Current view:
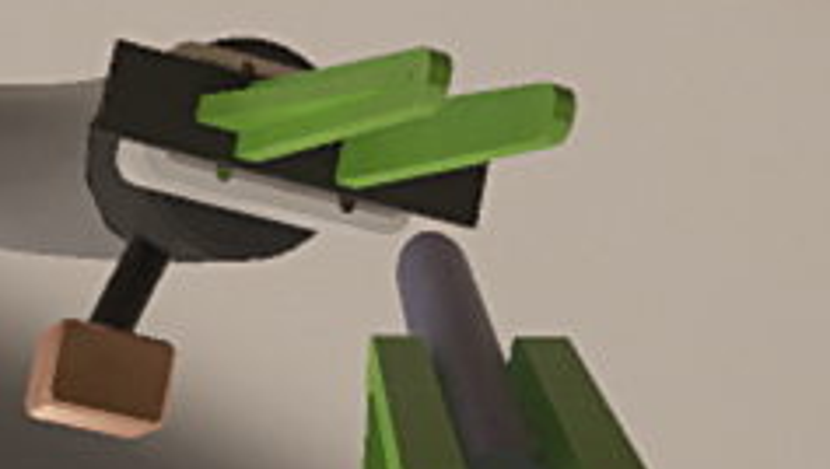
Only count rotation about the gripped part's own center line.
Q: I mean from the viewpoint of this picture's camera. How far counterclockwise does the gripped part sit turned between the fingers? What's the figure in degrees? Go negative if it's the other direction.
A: 13
